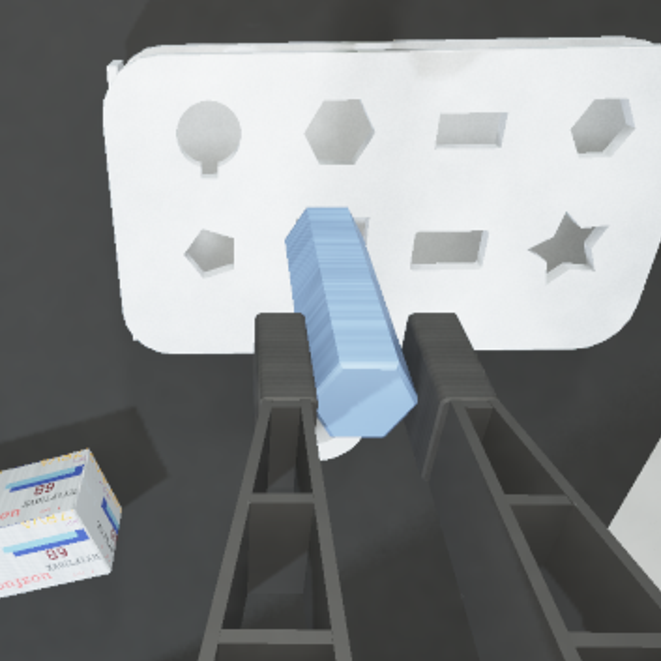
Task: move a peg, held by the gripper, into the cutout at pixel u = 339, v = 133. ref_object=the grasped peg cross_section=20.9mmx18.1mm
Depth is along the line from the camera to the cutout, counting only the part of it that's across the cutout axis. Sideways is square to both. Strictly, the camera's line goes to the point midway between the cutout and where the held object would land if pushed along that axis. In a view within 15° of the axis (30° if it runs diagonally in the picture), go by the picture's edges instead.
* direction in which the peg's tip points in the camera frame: [0.02, -0.62, 0.78]
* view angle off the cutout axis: 16°

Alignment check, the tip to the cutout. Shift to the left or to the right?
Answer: right

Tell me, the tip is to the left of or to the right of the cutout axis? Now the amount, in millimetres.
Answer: left, 17 mm

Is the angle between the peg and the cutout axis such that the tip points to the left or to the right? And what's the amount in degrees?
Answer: right, 3°

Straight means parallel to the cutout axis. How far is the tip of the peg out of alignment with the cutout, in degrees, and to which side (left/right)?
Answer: 3 degrees, right
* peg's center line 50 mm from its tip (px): [350, 347]
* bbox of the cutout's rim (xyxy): [305, 99, 373, 165]

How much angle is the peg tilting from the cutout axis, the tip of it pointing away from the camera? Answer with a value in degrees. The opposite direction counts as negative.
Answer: -4

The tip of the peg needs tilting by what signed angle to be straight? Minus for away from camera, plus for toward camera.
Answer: -4°
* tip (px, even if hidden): [323, 237]
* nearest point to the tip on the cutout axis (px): [368, 176]
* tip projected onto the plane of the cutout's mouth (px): [304, 184]

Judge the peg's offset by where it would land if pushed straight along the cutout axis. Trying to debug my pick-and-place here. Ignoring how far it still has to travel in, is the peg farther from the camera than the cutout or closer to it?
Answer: Farther
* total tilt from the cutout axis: 6°
